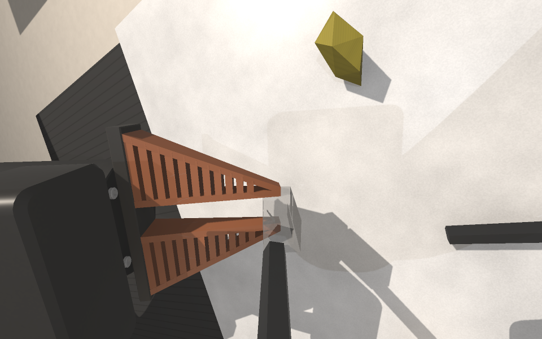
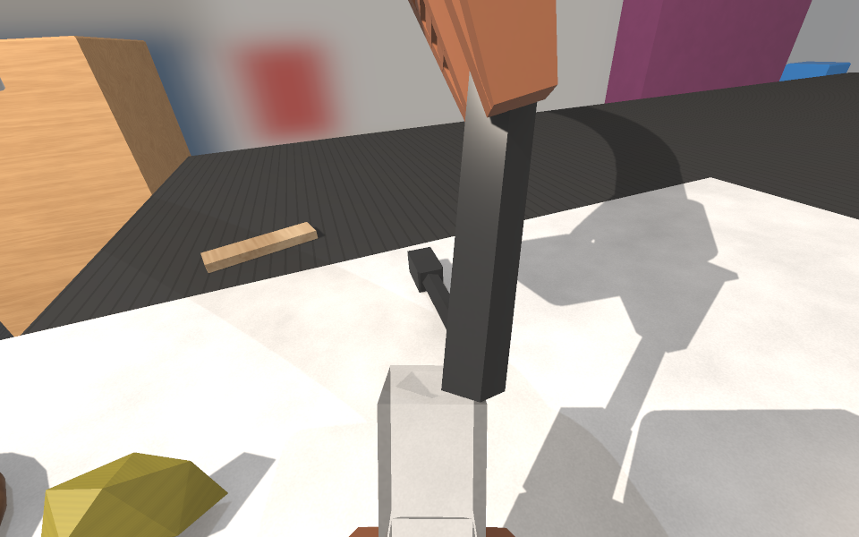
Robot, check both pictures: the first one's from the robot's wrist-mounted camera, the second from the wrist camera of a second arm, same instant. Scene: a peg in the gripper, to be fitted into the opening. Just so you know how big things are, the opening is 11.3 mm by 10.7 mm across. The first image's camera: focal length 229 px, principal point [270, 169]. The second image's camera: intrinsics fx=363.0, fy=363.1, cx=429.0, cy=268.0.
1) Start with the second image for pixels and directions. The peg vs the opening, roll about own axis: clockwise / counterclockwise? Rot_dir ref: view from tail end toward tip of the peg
Counterclockwise
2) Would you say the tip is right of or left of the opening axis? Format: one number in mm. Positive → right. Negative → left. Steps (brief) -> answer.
Tip at [470, 386], opening at [432, 382]
Gap along the axis ≈ 0.6 mm
Pushed straight in, it lands at [470, 389]
Its miss has a component of 38.7 px right
Scale that way ≈ 6.47 px/mm
Offset = 38.7 / 6.47 = 6.0 mm
=> 6.0
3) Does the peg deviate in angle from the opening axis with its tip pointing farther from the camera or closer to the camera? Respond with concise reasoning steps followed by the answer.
If it were straight, the peg would be seen about 68° from end-on
It's seen about 66° from end-on
Its tail end leans 68 - 66 = 2° closer to the camera, so its tip points farther from the camera
=> Farther
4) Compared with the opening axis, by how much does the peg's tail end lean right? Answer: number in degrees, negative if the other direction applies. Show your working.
Tip at [470, 386]
30 mm back along its center line: [490, 183]
If it were straight, that would be at [472, 184]
The difference has a component of 17.7 px right
At about 7.06 px/mm, that's 17.7 / 7.06 = 2.5 mm
Its tail end leans asin(2.5 / 30) = 5° that way, so its tip points left
=> 5
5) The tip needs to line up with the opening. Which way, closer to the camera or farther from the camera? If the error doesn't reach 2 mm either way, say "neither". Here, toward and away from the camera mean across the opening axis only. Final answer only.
Farther
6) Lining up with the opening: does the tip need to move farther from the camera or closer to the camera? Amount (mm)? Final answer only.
2.6 mm farther
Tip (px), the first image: [275, 250]
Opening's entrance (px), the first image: [282, 236]
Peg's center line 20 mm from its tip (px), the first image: [275, 290]
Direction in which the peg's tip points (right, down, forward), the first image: [0.01, -0.34, 0.94]
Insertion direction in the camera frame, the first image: [-0.03, -0.27, 0.96]
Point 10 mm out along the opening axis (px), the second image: [432, 320]
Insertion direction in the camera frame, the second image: [0.00, 1.00, 0.07]
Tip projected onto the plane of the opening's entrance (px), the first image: [274, 249]
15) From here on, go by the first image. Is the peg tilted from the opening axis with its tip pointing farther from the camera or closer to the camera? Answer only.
Closer
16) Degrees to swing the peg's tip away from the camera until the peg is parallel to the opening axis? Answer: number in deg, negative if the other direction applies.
4
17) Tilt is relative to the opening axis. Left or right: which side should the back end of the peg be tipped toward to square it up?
Right
